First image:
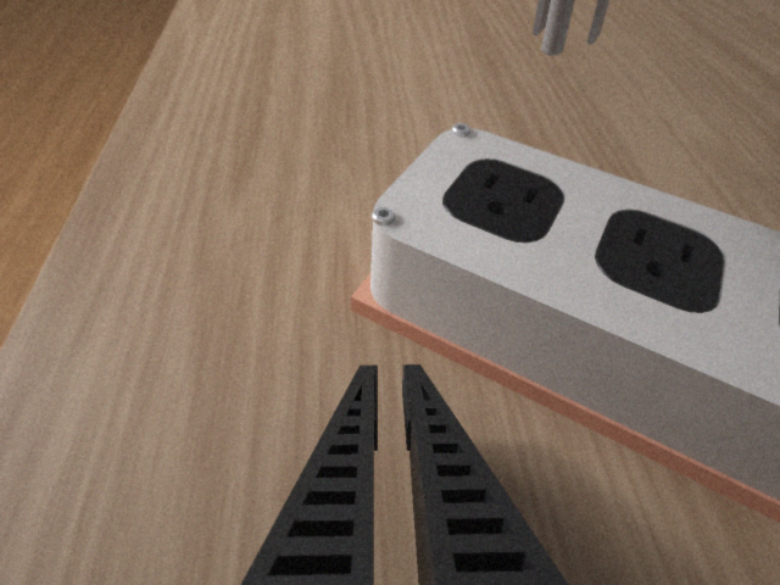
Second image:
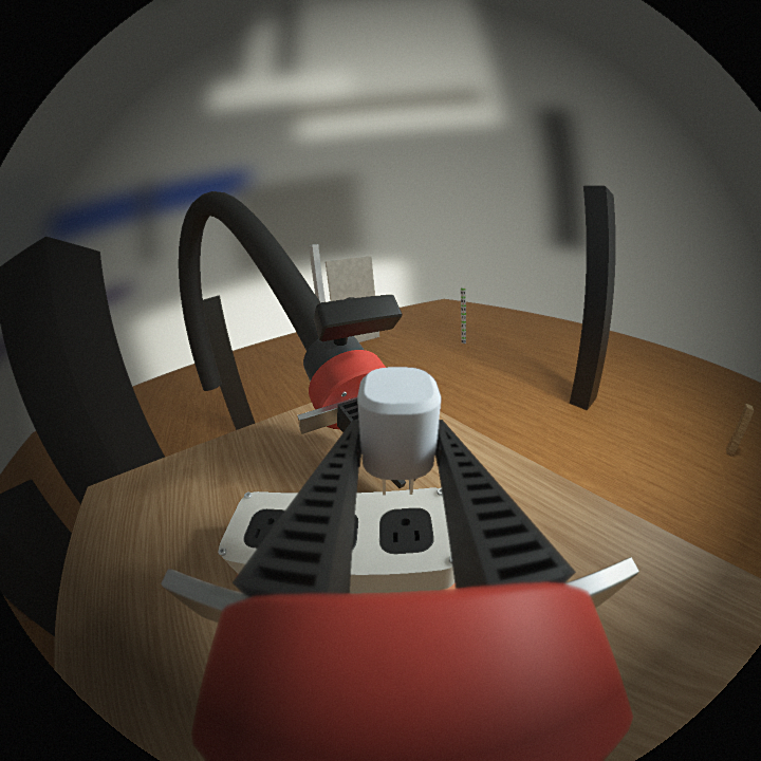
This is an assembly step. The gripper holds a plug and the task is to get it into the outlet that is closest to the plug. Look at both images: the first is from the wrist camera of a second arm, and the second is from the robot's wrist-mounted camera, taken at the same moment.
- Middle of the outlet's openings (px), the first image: [504, 197]
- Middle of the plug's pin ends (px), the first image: [559, 43]
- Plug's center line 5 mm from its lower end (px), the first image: [564, 19]
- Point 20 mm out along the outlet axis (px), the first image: [522, 137]
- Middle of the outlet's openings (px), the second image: [405, 529]
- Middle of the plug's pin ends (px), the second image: [397, 483]
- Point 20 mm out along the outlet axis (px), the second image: [403, 510]
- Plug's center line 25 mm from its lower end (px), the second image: [397, 444]
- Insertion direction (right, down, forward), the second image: [0.08, 0.91, 0.42]
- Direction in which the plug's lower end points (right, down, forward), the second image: [-0.01, 0.90, 0.43]
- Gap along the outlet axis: 44 mm
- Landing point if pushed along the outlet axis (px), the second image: [403, 531]
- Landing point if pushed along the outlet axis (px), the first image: [511, 196]

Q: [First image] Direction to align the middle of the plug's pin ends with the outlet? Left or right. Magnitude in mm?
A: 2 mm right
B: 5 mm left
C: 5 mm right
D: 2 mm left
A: D

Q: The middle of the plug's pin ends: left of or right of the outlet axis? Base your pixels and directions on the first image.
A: Right
